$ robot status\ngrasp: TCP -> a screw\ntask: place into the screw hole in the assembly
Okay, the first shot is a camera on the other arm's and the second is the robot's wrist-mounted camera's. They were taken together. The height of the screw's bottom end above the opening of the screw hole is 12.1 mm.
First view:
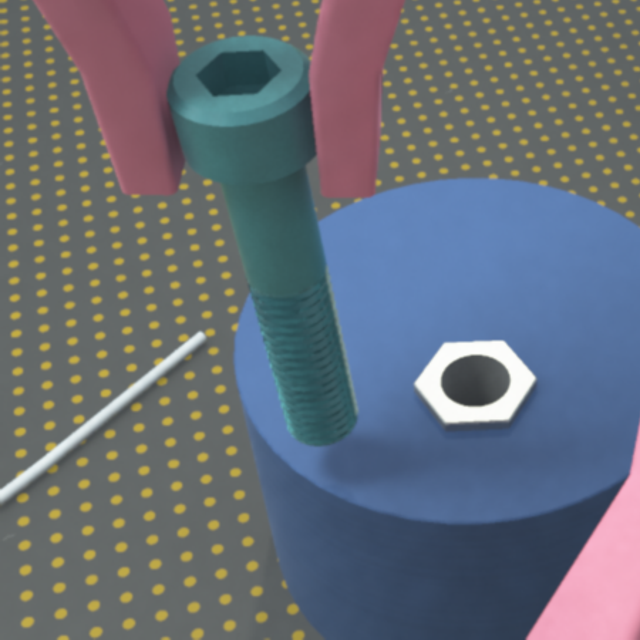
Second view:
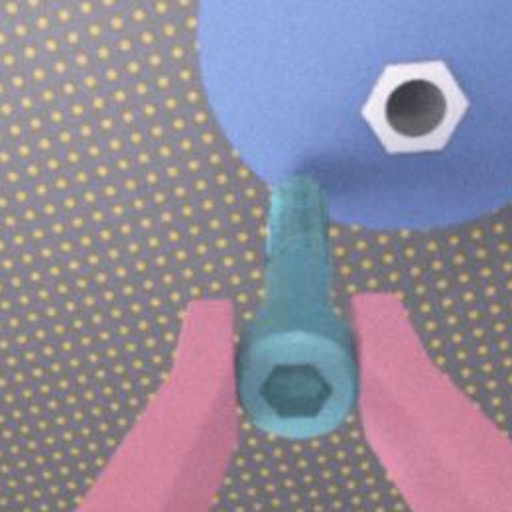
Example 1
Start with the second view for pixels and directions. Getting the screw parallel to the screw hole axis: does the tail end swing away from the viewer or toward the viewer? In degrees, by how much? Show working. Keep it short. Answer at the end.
If it were straight, the screw would be seen about 23° from end-on
It's seen about 23° from end-on
Its tail end leans 23 - 23 = 0°
Answer: 0°

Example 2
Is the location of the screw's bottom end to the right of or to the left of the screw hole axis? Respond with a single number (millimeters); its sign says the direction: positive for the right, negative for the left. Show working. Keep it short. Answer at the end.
Tip at (299, 200), screw hole at (415, 108)
Gap along the axis ≈ 12.1 mm
Pushed straight in, it lands at (297, 184)
Its miss has a component of 134.0 px to the left
Scale that way ≈ 3.57 px/mm
Offset = 134.0 / 3.57 = 37.5 mm
Answer: -37.5

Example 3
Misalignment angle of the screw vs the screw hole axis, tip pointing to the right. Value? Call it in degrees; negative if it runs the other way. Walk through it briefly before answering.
Tip at (299, 200)
50 mm back along its center line: (297, 284)
If it were straight, that would be at (307, 281)
The difference has a component of 10.0 px to the left
At about 4.28 px/mm, that's 10.0 / 4.28 = 2.3 mm
Its tail end leans asin(2.3 / 50) = 3° that way, so its tip points to the right
Answer: 3

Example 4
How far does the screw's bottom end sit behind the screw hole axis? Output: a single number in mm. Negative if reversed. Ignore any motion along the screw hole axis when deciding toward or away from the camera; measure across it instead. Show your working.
The second view: tip at (299, 200), screw hole at (415, 108)
The first view: tip at (323, 419), screw hole at (475, 380)
Let g be the gap along the axis, d the offset away from the second view's camera, and s the offset to the right in the second view
s ≈ -37.5 mm
In the second view it looks 8.2 mm out along the axis: 0.33 g + 0.92 d + 0.19 s = 8.2
In the first view it looks -7.4 mm out along the axis: 0.66 g - 0.74 d + 0.17 s = -7.4
Solving: g = 12.2 mm, d = 12.3 mm
Answer: 12.3
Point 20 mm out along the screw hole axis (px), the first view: (473, 323)
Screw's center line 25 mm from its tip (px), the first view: (304, 344)
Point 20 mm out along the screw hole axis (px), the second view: (427, 131)
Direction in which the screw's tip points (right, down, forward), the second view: [0.12, -0.43, 0.90]
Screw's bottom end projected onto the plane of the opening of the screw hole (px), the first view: (328, 453)

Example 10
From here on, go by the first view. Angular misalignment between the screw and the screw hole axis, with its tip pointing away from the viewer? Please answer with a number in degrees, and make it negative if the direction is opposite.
0

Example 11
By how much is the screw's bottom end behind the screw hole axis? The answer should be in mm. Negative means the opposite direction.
-17.4

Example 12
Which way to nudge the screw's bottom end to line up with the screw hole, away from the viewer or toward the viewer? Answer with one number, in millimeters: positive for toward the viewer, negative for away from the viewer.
-17.4
